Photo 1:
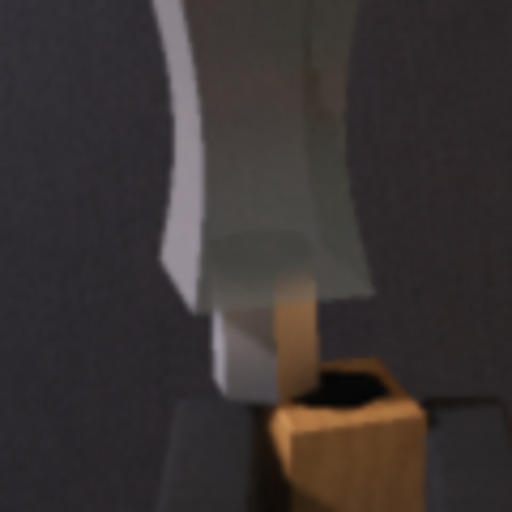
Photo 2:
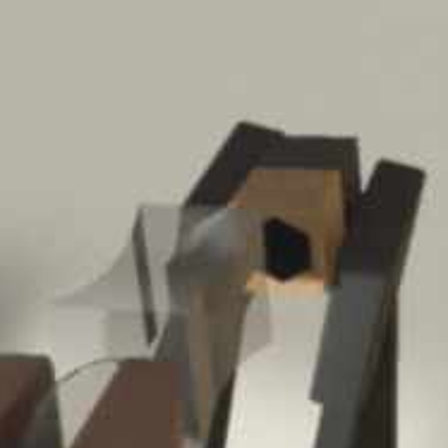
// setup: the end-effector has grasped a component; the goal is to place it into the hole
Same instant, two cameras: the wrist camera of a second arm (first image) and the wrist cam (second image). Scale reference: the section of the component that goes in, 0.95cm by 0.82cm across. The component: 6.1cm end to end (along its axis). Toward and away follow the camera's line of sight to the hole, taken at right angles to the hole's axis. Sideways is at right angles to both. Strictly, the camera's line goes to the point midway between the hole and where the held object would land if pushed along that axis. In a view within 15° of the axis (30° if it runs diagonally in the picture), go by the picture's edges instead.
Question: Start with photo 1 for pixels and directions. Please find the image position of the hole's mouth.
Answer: (336, 389)

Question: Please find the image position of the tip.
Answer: (266, 387)

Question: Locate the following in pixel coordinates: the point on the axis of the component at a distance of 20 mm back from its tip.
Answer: (257, 164)

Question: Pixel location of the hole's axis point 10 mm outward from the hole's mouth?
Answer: (333, 280)

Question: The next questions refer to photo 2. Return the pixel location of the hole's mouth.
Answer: (278, 250)

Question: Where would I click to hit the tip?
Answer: (233, 239)

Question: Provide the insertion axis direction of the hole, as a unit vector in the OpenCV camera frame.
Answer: [0.15, -0.46, 0.87]

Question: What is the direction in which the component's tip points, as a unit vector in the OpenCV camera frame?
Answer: [0.14, -0.42, 0.90]

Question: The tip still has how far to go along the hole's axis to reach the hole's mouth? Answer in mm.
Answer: 0.4 mm

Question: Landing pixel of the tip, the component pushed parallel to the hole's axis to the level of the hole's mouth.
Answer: (234, 237)

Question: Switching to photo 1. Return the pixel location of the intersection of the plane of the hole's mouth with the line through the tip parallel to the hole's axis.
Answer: (267, 391)

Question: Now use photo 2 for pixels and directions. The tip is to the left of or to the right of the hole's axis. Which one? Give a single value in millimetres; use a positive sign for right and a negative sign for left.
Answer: -5.8

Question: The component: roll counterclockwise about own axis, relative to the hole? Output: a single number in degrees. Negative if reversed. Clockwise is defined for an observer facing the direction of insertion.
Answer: -0.9

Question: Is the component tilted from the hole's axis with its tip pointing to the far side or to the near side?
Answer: Far side

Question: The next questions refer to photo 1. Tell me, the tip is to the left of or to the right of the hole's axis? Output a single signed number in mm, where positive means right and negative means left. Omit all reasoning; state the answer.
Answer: -6.1
